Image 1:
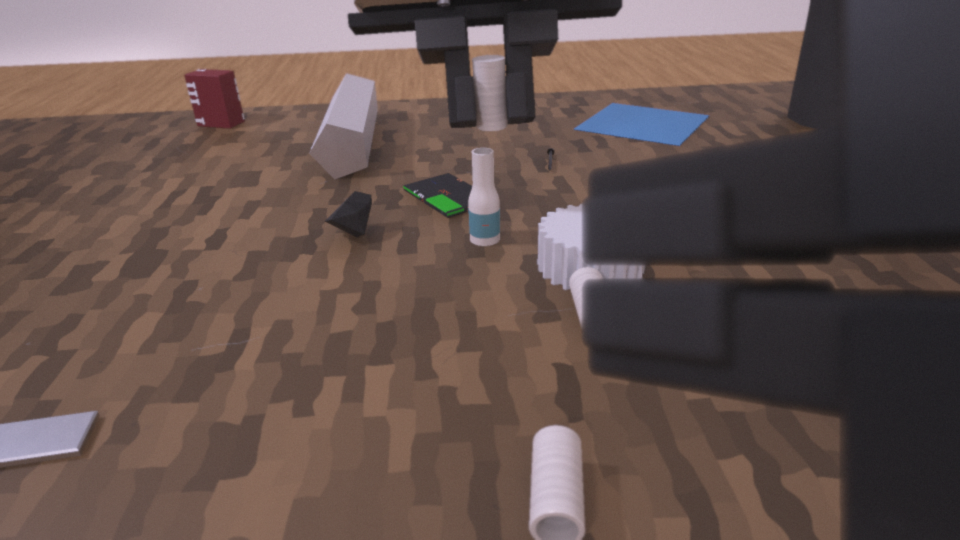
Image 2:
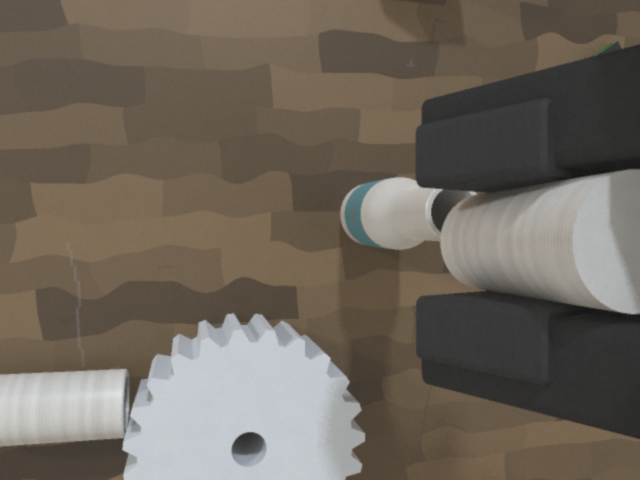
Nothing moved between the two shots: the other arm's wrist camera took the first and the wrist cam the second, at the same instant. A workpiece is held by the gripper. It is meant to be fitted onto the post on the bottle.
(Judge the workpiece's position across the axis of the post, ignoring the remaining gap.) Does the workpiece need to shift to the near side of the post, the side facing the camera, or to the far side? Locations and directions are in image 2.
far
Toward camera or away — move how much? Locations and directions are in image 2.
1 mm away from the camera.
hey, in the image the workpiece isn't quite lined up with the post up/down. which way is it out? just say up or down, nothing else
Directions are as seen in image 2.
down
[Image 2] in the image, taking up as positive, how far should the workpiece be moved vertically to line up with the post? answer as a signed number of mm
+4 mm
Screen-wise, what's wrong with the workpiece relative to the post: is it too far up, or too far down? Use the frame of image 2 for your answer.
It's too far down on the screen.
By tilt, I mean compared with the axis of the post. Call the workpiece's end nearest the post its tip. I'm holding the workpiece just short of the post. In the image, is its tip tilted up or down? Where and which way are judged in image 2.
Down
